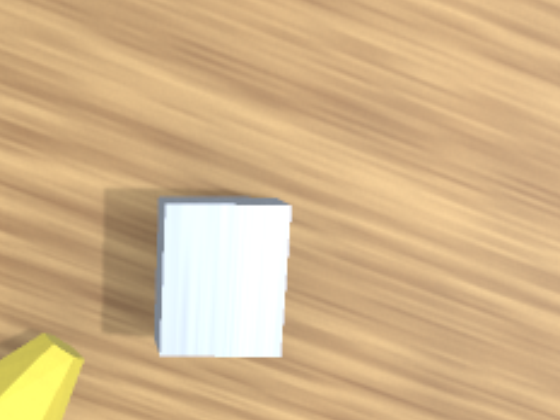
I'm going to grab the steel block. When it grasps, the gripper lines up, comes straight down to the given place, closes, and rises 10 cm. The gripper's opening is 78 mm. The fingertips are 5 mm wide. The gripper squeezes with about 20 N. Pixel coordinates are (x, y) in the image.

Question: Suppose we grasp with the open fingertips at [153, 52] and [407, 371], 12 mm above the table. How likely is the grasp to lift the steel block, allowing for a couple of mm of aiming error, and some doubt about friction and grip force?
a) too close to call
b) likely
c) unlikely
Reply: c
